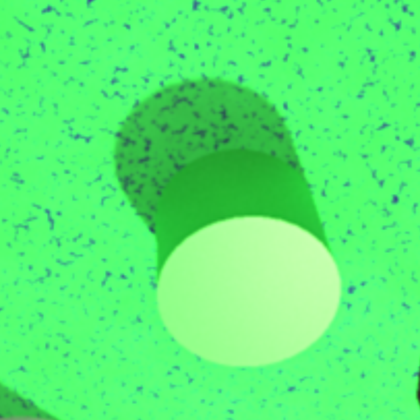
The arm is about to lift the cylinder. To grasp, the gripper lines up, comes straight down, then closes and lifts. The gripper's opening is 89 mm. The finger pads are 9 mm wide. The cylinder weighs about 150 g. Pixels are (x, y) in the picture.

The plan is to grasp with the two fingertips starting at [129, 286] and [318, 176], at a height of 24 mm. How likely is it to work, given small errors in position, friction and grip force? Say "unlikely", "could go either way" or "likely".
likely
